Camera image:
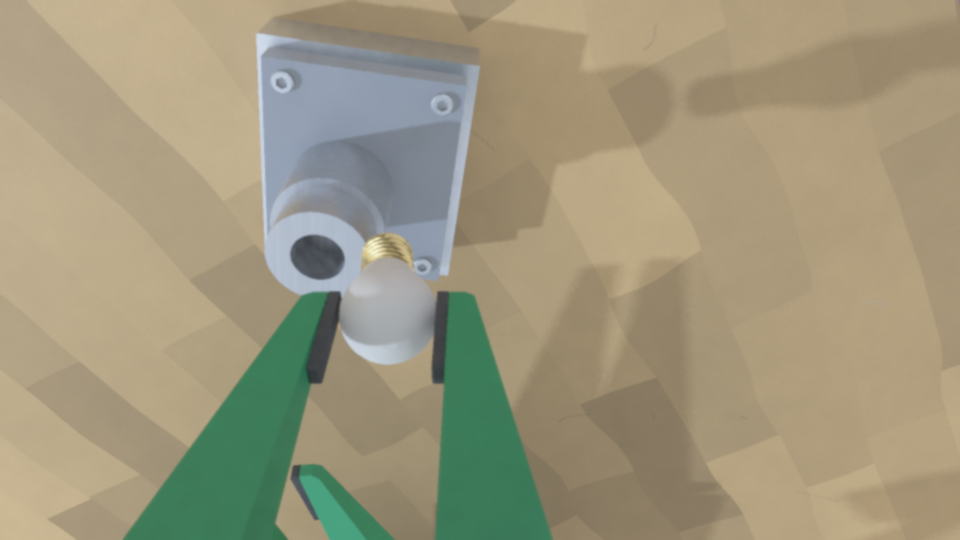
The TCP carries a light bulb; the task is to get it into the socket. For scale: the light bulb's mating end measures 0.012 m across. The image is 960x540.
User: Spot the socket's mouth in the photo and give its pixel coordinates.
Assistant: [317, 257]
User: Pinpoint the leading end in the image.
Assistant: [387, 253]
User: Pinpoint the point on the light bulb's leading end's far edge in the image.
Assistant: [381, 274]
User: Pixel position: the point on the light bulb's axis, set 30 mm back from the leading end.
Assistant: [389, 330]
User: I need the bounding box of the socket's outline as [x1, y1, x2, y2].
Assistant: [290, 234, 344, 279]
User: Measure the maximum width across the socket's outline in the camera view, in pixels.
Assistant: 56 px
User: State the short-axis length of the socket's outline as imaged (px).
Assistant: 44 px
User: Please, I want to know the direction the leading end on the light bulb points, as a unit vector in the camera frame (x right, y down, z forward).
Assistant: [-0.13, -0.52, 0.85]
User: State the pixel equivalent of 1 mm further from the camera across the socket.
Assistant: 3.4
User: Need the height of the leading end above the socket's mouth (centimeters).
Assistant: 0.2 cm
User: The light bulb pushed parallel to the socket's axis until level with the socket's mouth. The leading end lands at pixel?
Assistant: [388, 249]
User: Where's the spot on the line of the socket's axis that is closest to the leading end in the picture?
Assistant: [316, 261]
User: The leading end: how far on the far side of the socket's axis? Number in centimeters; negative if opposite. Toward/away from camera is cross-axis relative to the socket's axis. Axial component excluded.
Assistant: -0.7
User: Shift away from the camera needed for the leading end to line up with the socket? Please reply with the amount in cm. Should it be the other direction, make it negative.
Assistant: 0.7
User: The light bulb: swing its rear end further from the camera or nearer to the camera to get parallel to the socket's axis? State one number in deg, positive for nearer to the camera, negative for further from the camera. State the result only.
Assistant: -5
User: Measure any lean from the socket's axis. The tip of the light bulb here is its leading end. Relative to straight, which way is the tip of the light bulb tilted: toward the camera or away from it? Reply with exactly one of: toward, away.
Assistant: away
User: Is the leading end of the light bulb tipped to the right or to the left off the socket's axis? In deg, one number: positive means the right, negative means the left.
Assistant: -6
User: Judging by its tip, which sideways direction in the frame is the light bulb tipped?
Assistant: Left
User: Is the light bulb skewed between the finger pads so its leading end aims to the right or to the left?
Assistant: Left
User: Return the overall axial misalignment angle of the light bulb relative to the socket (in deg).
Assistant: 8 deg
